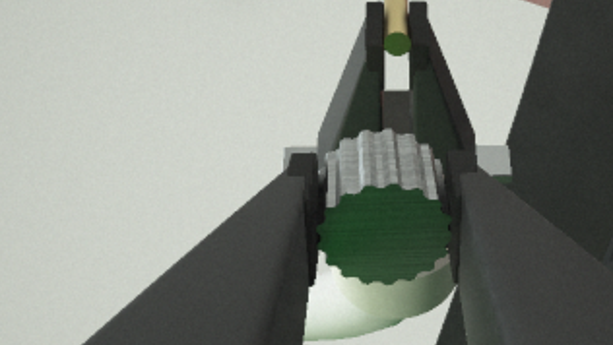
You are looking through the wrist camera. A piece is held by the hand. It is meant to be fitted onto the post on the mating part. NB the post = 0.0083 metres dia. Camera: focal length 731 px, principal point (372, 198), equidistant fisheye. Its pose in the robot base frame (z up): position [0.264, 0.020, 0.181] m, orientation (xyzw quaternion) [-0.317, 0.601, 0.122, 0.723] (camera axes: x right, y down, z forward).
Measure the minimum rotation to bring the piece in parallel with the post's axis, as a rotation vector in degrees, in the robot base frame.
[0, 3, 1]

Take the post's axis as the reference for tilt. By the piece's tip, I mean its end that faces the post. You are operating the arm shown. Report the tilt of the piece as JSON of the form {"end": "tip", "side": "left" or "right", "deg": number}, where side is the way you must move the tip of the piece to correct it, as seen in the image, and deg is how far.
{"end": "tip", "side": "right", "deg": 3}

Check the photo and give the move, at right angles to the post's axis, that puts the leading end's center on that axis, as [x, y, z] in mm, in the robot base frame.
[1.1, -1.0, -4.5]

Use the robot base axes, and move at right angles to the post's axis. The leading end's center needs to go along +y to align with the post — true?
no

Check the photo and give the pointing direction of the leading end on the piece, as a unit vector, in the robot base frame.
[0.96, -0.01, 0.29]
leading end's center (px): (380, 181)
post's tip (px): (397, 44)
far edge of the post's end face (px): (397, 56)
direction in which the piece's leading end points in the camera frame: [-0.04, -0.63, 0.77]
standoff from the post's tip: 70.3 mm
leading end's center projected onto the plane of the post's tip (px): (382, 44)
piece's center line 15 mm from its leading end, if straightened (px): (380, 223)
